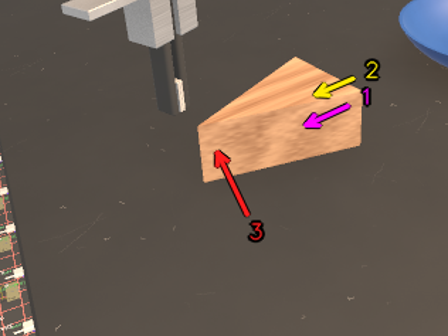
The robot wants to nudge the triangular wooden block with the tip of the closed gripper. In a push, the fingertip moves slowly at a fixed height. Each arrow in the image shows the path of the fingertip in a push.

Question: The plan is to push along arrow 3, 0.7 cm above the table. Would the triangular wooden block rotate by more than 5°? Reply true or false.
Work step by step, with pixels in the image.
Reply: The push goes from [247, 214] to [217, 153].
In the image, it goes mostly up.
The center of mass is at [288, 116]. Projected to the push's height, it's at [288, 133].
The push's line passes left of the center of mass.
Pushing up, left of the center of mass, turns it clockwise.
Answer: true
